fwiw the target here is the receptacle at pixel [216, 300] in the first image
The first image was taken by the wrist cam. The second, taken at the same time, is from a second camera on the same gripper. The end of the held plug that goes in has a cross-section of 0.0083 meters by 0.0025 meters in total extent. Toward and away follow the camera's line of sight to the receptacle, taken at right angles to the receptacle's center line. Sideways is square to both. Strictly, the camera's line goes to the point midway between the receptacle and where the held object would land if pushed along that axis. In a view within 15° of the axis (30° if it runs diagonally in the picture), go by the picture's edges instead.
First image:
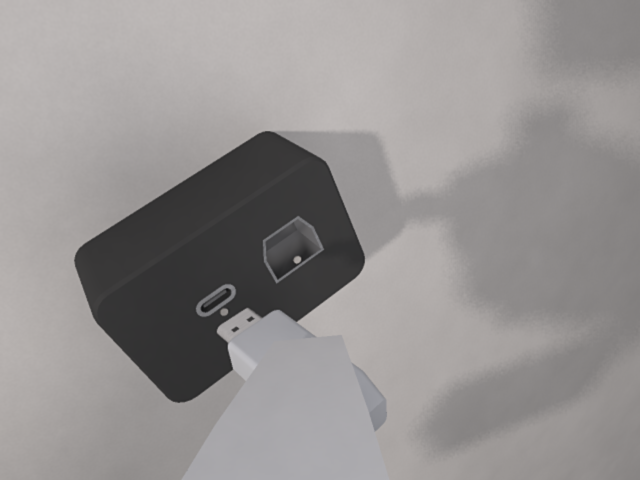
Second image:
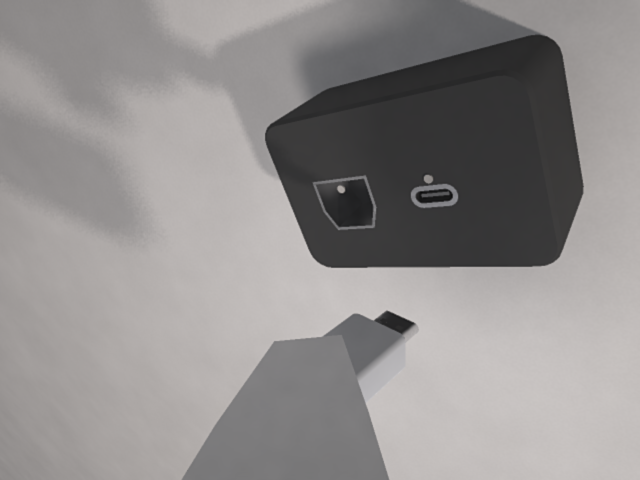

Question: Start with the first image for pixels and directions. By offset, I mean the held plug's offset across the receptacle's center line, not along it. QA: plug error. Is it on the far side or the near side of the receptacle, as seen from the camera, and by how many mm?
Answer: Near side, 13.8 mm
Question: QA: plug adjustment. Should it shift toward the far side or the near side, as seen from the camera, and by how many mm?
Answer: Far side, 13.8 mm
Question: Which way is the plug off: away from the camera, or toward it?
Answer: toward
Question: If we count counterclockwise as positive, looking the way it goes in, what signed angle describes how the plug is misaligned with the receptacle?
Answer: -15°
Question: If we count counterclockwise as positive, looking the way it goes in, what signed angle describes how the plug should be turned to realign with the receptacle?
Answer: 15°
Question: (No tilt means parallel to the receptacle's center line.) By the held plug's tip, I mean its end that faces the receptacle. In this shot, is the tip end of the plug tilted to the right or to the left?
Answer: It's tilted to the left.
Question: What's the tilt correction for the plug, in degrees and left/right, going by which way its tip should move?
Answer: 10° right
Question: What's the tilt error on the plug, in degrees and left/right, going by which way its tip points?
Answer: 10° left
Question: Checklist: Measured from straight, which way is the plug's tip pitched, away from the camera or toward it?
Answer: The tip is pitched 8° toward the camera.
